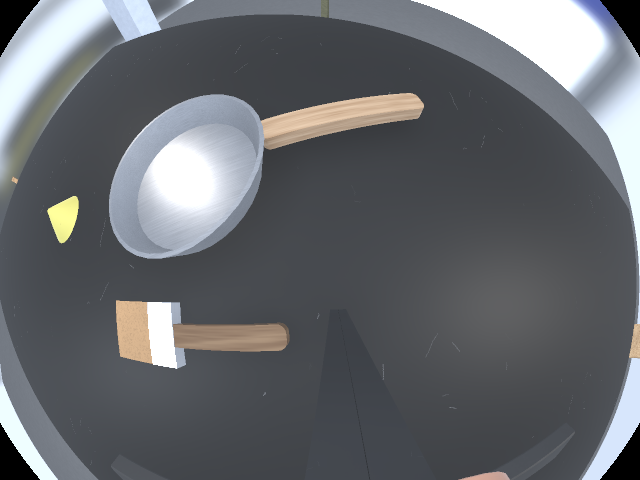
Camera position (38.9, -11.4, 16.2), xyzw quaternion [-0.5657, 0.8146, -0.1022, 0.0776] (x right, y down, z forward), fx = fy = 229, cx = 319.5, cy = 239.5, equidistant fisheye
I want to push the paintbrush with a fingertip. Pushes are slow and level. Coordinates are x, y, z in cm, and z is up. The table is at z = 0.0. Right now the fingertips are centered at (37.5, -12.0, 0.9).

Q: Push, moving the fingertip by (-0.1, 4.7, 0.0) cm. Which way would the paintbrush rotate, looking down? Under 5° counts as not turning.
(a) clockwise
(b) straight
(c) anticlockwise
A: b
